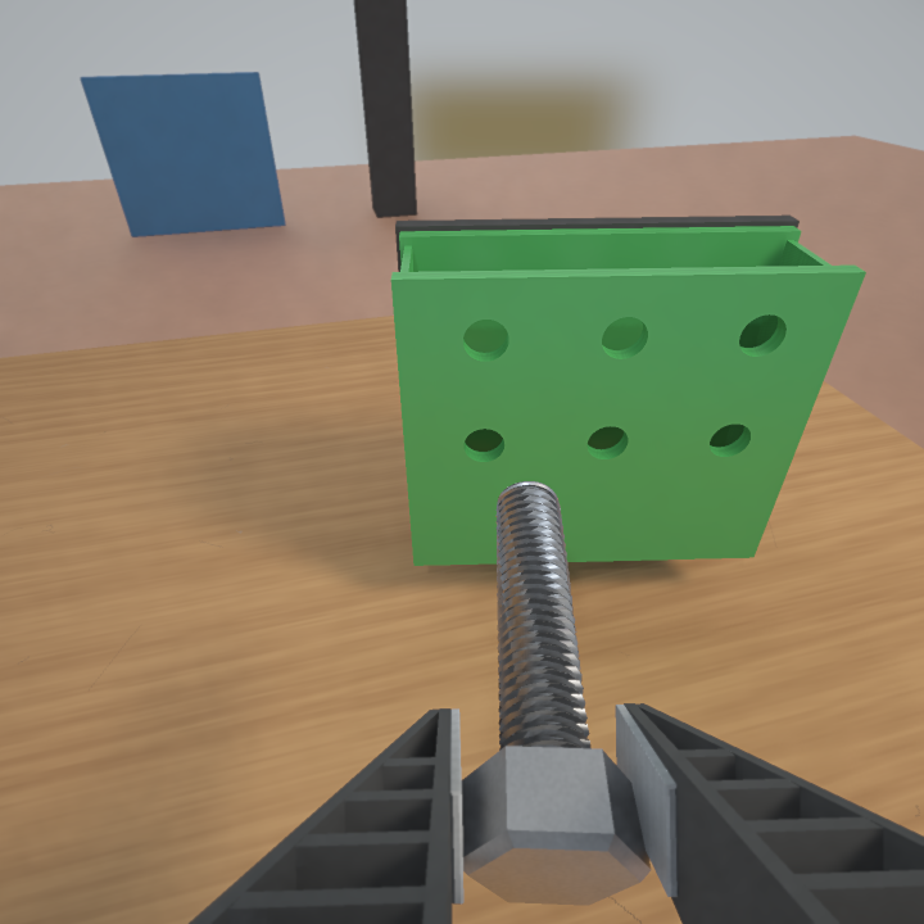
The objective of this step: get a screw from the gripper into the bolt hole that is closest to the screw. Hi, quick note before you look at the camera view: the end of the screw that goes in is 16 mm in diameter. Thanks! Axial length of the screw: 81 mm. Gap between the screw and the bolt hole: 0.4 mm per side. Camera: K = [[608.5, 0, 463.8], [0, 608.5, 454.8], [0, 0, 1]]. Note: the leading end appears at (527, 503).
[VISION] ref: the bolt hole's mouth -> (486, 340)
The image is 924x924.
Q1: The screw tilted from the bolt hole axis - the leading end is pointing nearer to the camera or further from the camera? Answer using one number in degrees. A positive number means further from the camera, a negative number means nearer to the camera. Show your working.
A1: If it were straight, the screw would be seen about 42° from end-on
It's seen about 43° from end-on
Its tail end leans 43 - 42 = 1° further from the camera, so its leading end points nearer to the camera
So: -1
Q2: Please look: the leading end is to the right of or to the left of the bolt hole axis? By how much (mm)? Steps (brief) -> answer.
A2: Leading end at (527, 503), bolt hole at (486, 340)
Gap along the axis ≈ 88.0 mm
Pushed straight in, it lands at (501, 345)
Its miss has a component of 14.6 px to the right
Scale that way ≈ 2.75 px/mm
Offset = 14.6 / 2.75 = 5.3 mm
So: 5.3 mm right
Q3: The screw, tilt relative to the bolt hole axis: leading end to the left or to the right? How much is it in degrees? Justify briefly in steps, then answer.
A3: Leading end at (527, 503)
50 mm back along its center line: (540, 686)
If it were straight, that would be at (557, 682)
The difference has a component of 17.5 px to the left
At about 5.44 px/mm, that's 17.5 / 5.44 = 3.2 mm
Its tail end leans asin(3.2 / 50) = 4° that way, so its leading end points to the right
So: 4° right
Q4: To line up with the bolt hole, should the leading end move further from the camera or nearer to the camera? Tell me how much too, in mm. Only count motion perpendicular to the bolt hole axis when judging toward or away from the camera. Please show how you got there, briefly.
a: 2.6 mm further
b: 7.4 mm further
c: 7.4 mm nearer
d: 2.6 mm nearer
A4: Leading end at (527, 503), bolt hole at (486, 340)
Gap along the axis ≈ 88.0 mm
Pushed straight in, it lands at (501, 345)
Its miss has a component of 6.4 px further from the camera
Scale that way ≈ 2.49 px/mm
Offset = 6.4 / 2.49 = 2.6 mm
So: d
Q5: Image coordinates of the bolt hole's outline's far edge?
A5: (489, 361)
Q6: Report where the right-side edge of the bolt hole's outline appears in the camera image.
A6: (508, 337)
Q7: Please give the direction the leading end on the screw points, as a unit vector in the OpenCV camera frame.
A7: [0.04, -0.61, 0.79]
